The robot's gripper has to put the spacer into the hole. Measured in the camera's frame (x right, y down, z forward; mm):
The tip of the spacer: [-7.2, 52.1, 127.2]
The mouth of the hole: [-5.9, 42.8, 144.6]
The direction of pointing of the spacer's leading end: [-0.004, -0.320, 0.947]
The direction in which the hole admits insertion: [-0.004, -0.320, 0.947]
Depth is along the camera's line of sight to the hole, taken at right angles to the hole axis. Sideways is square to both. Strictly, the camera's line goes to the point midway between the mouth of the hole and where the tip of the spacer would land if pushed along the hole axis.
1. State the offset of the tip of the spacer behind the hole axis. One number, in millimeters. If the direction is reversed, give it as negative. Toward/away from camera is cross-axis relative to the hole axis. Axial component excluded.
+3.3

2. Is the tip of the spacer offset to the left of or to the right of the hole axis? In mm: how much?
1.2 mm left

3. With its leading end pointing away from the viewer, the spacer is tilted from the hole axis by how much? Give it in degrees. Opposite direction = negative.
0.0
